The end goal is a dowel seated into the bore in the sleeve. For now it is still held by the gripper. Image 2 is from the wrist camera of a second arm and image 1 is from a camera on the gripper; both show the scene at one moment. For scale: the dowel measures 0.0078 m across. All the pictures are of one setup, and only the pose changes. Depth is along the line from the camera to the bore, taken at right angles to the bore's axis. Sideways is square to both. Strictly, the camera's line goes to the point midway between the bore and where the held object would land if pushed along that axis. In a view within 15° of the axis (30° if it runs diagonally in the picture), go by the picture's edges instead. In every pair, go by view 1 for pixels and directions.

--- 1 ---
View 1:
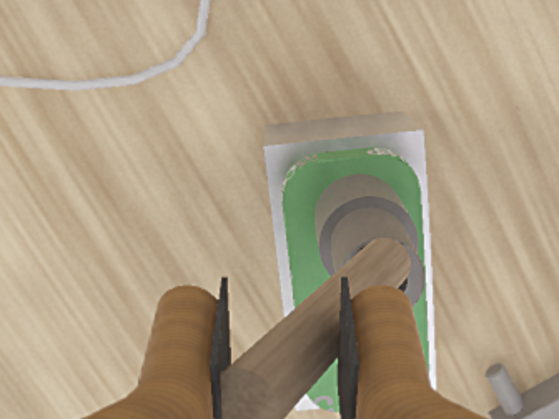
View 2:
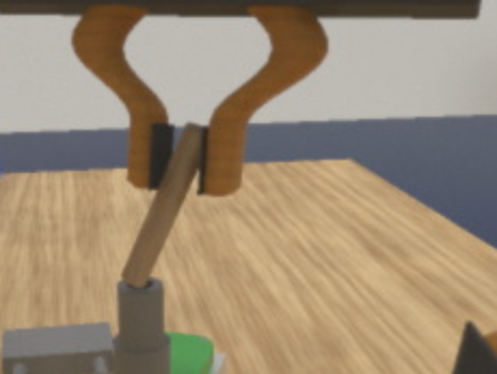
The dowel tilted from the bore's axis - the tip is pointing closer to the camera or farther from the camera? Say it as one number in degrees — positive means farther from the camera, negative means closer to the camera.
10.0
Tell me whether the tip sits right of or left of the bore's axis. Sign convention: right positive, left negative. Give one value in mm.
2

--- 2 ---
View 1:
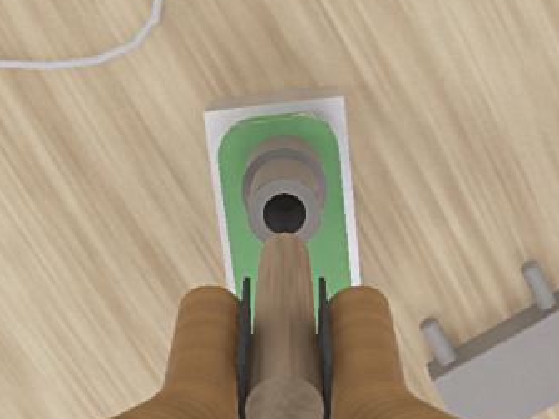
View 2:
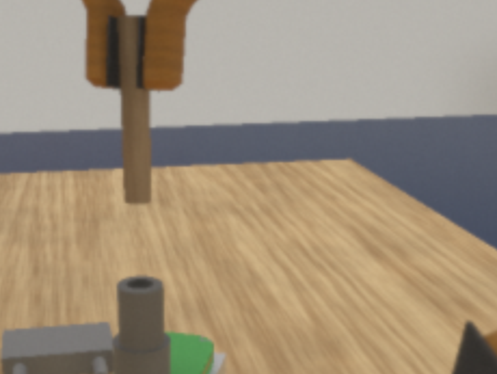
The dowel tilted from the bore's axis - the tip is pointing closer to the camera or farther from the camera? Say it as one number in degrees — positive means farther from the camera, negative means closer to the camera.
0.0
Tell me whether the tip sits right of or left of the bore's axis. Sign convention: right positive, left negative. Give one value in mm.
0

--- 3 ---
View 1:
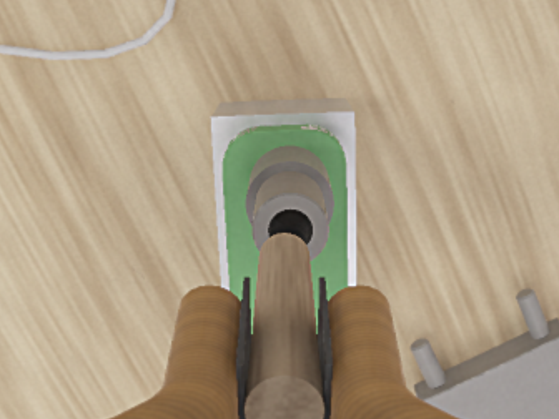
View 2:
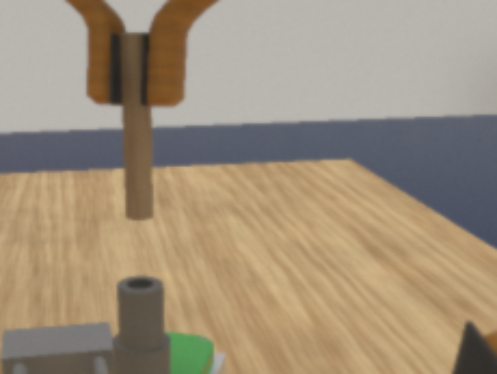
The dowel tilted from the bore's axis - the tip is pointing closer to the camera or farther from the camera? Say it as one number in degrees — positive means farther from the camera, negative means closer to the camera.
0.0
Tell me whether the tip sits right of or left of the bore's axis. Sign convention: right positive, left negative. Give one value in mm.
-1

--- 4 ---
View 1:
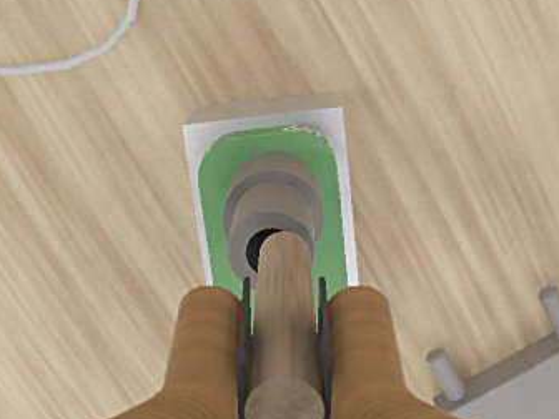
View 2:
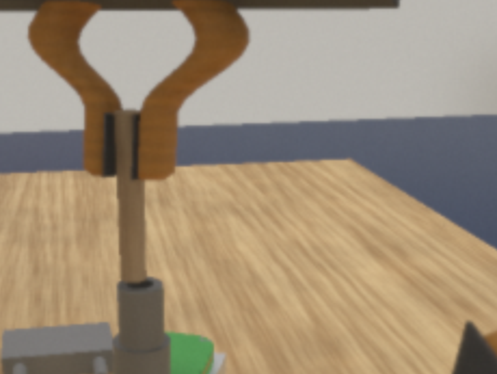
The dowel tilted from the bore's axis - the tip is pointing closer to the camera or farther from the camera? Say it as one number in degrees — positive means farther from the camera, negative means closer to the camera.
0.0
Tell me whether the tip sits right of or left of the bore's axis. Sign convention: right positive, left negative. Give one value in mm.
2

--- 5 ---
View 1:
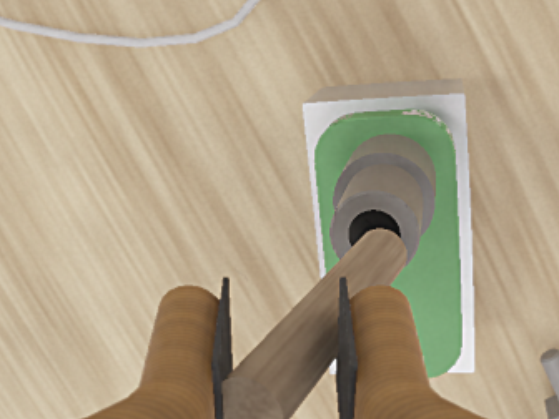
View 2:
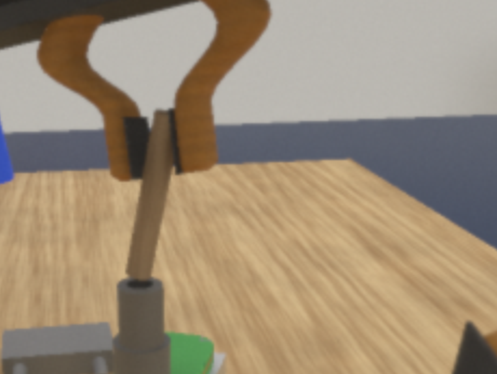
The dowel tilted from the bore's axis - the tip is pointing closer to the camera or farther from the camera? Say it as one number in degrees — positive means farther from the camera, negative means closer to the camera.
-3.9
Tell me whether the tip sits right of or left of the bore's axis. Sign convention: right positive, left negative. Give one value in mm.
2

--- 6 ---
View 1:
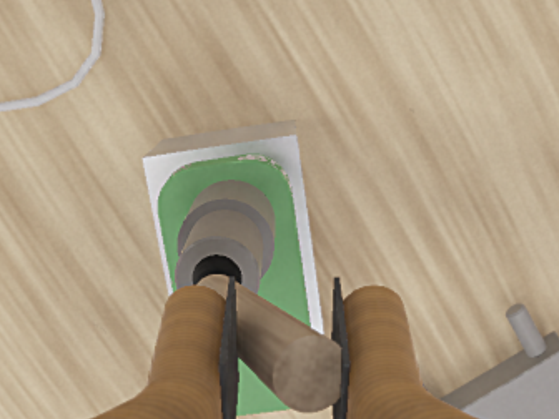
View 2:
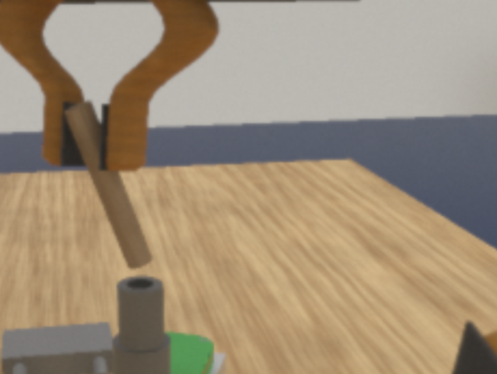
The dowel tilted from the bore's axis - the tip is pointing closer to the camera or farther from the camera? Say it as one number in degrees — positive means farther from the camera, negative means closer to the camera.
14.5
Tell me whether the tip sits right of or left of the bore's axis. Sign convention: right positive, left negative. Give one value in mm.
1
